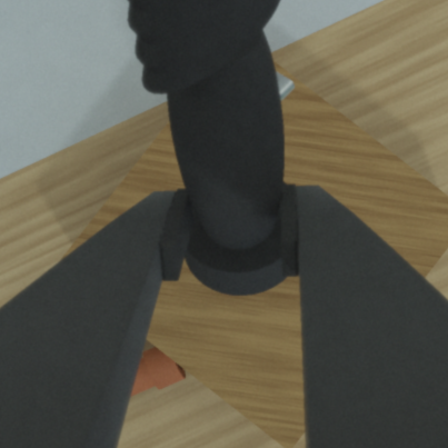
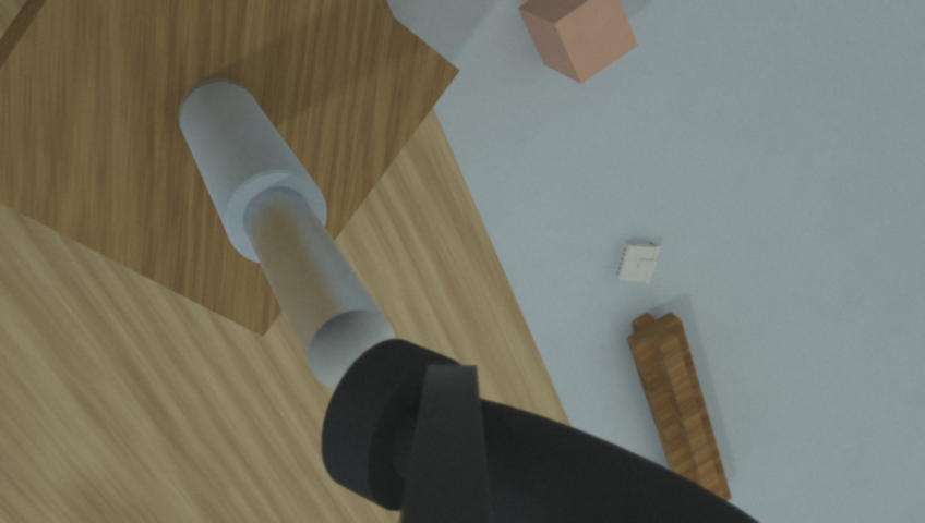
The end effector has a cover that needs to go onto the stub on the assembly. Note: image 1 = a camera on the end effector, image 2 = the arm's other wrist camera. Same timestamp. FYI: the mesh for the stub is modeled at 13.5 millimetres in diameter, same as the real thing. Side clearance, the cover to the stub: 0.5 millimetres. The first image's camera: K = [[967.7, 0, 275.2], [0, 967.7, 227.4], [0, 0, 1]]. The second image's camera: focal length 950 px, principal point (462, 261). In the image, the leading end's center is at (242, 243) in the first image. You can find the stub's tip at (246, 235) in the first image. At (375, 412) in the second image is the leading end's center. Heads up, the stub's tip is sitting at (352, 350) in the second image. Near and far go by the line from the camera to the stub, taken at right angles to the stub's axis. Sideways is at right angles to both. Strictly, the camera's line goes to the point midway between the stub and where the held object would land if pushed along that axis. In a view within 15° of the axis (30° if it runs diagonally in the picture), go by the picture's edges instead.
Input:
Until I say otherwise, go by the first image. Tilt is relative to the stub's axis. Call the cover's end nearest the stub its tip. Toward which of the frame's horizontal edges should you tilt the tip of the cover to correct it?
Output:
Toward the top edge
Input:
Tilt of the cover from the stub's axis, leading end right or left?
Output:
Right
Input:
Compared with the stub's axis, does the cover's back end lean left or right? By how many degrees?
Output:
Left, 2°
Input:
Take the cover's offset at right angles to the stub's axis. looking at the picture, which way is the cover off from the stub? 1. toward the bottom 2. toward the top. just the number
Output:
1
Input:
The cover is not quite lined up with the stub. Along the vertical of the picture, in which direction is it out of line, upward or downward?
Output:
Downward
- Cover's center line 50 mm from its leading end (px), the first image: (216, 45)
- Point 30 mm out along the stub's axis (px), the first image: (238, 233)
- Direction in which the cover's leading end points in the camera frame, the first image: [0.04, 0.53, 0.85]
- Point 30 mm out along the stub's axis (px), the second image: (420, 468)
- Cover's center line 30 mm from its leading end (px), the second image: (567, 501)
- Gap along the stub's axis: 17 mm
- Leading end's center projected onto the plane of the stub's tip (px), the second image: (342, 352)
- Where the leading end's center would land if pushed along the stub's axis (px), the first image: (246, 244)
